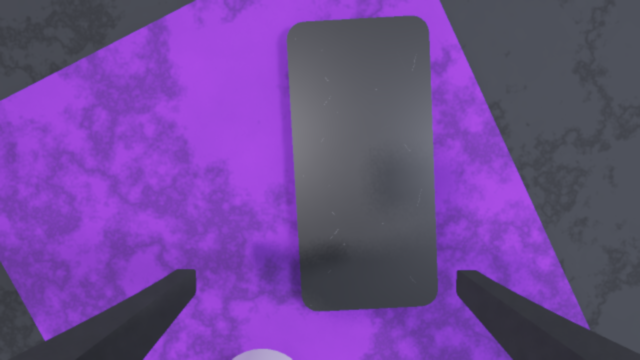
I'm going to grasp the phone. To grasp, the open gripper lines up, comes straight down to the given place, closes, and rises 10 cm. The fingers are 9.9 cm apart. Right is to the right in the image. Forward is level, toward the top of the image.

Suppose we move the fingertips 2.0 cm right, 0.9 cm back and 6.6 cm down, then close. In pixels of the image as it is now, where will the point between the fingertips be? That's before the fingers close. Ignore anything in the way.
(360, 256)

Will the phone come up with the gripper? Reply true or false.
false
